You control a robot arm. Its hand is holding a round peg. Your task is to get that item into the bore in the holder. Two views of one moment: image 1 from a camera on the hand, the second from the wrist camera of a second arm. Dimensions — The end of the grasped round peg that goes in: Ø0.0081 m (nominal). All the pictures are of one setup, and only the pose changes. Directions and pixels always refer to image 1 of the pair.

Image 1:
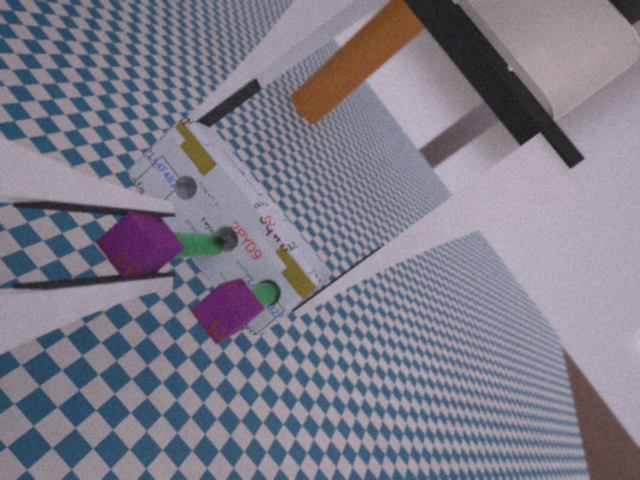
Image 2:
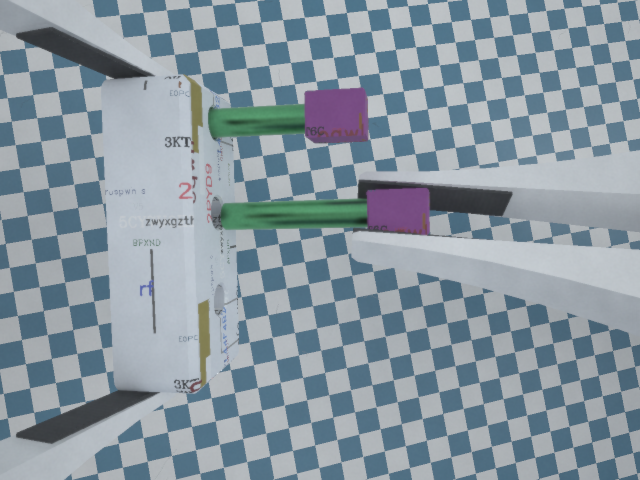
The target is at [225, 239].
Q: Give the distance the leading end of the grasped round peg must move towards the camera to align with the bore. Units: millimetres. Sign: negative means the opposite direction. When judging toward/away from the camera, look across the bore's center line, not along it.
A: 4.4
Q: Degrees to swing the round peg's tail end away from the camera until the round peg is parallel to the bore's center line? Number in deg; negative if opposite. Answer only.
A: 3.6
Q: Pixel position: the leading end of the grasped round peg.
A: [214, 244]

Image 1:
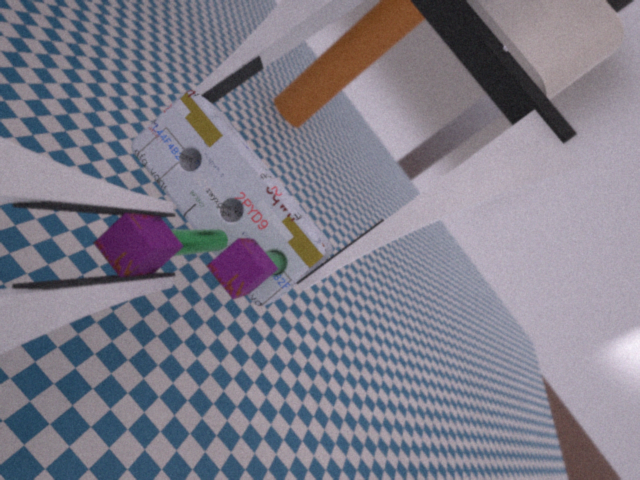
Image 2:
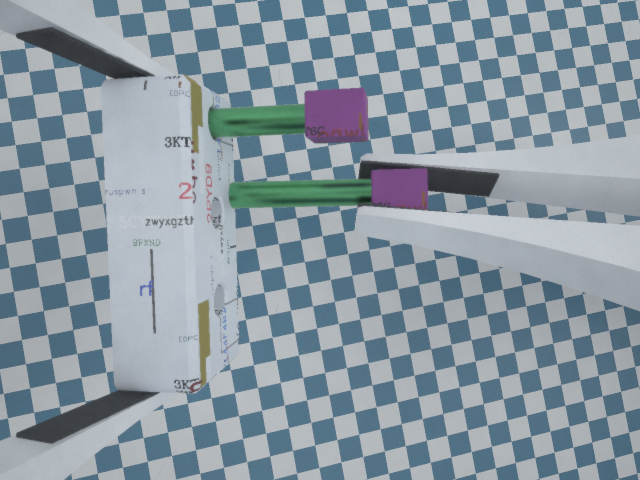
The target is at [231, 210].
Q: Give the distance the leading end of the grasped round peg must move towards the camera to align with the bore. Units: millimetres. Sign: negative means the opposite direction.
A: 3.8
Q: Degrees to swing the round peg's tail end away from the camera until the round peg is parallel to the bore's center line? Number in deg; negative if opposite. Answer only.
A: -1.8
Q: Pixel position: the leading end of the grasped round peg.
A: [217, 240]

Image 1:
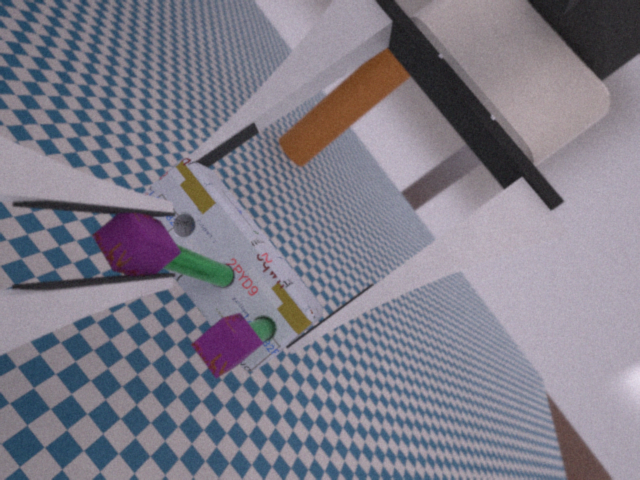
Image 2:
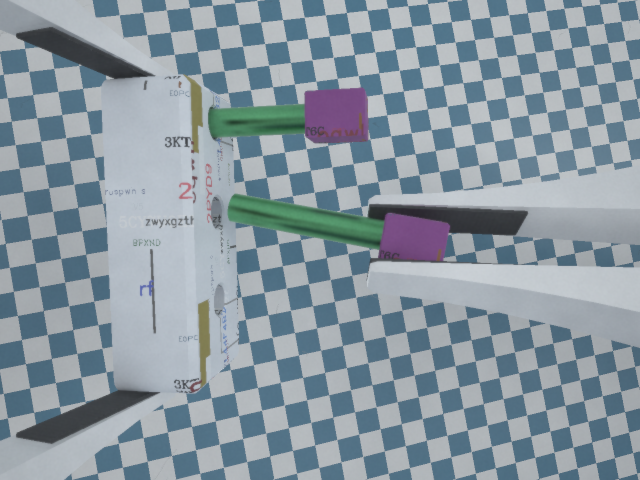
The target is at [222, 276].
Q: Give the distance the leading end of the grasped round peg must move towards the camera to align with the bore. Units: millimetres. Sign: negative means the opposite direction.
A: -2.3
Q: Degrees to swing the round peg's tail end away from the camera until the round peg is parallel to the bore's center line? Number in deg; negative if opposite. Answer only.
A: -4.1
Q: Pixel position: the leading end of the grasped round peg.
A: [222, 275]

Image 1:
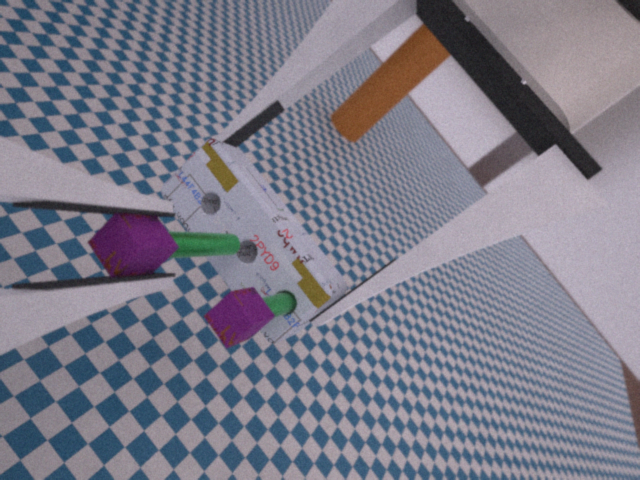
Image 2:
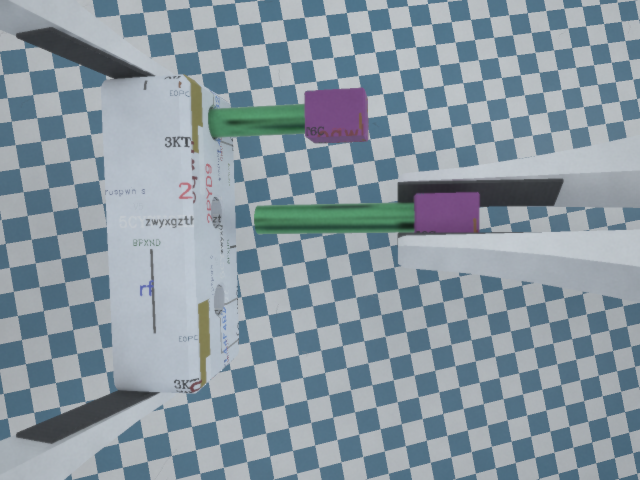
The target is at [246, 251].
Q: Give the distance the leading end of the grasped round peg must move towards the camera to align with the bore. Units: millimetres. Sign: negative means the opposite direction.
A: -0.1
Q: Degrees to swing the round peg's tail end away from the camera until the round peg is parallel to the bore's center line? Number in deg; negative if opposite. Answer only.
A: 0.0
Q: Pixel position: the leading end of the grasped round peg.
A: [230, 244]

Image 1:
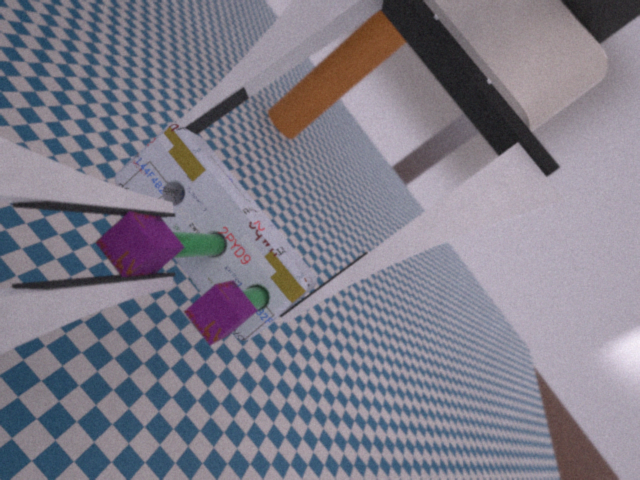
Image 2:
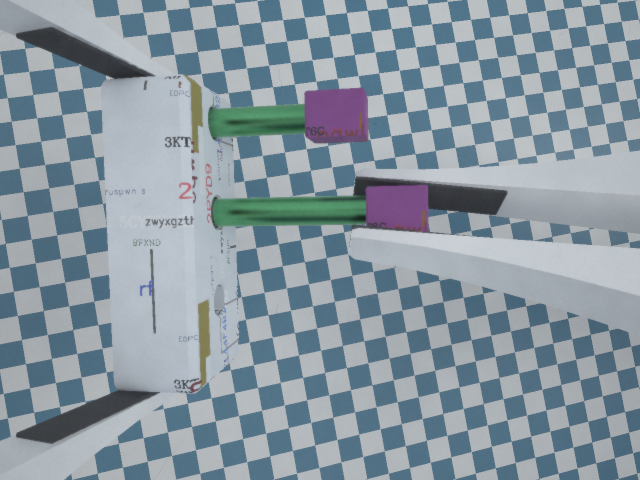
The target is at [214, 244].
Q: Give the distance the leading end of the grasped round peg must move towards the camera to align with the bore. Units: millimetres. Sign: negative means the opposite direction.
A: 0.0
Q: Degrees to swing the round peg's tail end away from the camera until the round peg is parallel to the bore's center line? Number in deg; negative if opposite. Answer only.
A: 0.0
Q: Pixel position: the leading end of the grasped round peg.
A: [214, 244]

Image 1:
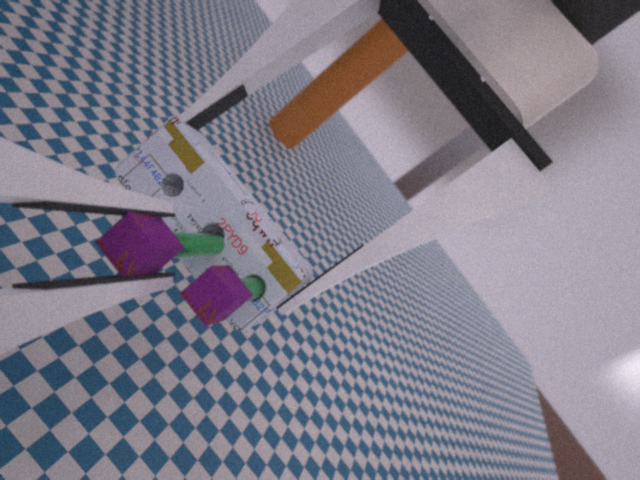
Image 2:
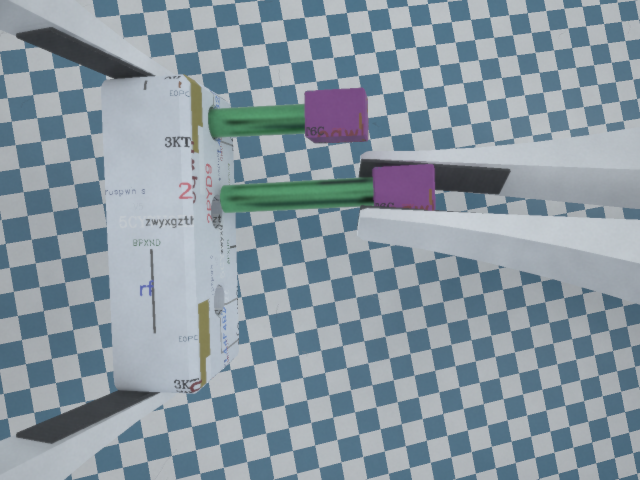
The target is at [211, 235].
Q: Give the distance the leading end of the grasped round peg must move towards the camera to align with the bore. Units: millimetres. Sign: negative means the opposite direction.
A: -2.1
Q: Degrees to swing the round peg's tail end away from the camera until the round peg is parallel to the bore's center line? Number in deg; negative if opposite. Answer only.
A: 0.3
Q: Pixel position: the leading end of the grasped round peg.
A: [214, 244]
